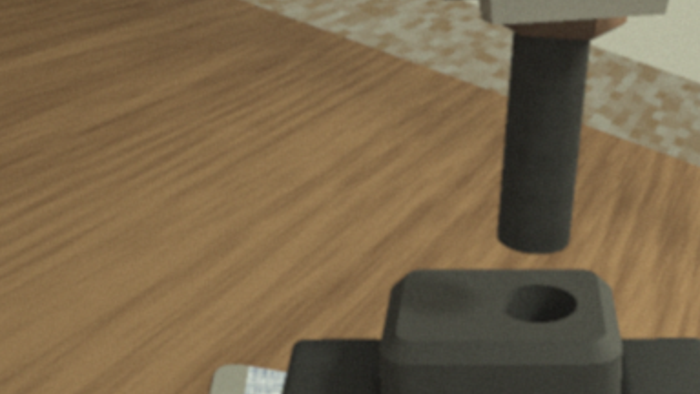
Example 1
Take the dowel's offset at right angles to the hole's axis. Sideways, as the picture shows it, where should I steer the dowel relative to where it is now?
Further right
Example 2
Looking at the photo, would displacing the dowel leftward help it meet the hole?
No
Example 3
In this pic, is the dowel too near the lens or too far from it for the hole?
Too near
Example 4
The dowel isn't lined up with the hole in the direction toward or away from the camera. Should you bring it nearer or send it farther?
Farther
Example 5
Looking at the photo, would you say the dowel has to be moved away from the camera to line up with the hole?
Yes
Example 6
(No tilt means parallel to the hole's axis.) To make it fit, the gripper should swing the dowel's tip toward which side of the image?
Right
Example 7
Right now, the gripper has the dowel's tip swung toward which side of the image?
Left
